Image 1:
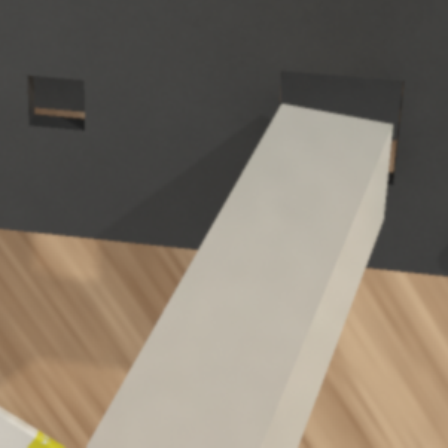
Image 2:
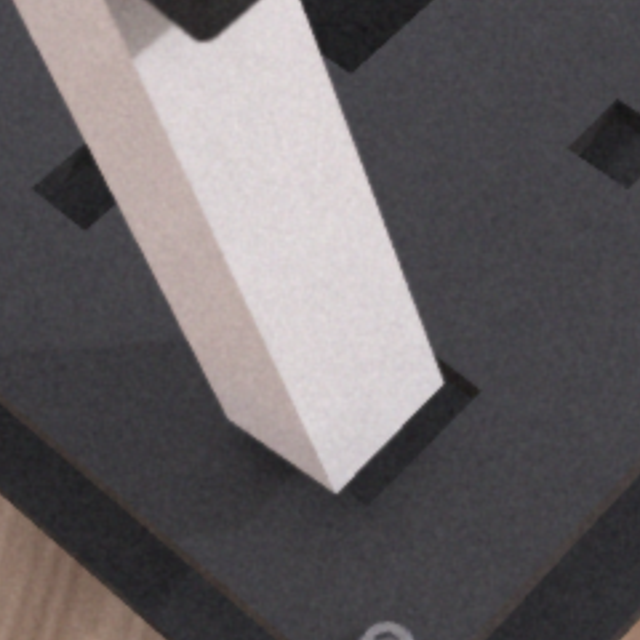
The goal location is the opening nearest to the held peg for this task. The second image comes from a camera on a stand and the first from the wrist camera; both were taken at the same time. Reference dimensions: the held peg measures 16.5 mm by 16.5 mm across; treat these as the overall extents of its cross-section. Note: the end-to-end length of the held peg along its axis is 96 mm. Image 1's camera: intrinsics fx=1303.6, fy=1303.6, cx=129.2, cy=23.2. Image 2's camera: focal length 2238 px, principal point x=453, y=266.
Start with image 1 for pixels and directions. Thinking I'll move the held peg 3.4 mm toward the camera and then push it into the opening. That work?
No. Swing the held peg's rear end 12° right, pivoting on its tip. Then make that move, and slide it straight in.
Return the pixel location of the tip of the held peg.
x=332, y=161
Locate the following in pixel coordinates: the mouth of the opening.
x=337, y=128
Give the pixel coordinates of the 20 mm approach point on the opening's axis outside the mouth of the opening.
x=333, y=202
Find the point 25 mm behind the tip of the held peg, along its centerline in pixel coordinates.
x=288, y=258
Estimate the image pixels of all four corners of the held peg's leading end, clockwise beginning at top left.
x=281, y=103, x=392, y=124, x=383, y=219, x=276, y=196
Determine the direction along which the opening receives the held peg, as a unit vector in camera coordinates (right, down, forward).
[0.17, -0.43, 0.89]
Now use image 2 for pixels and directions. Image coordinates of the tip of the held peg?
x=335, y=401
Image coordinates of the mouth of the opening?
x=363, y=399
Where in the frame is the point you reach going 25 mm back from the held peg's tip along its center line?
x=269, y=252
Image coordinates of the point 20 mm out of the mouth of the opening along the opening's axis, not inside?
x=345, y=302
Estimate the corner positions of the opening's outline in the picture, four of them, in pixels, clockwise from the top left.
x=244, y=408, x=359, y=297, x=482, y=390, x=367, y=507
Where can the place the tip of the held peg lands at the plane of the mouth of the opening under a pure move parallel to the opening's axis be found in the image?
x=338, y=419
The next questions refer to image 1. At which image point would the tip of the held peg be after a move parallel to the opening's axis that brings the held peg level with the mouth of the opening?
x=333, y=147
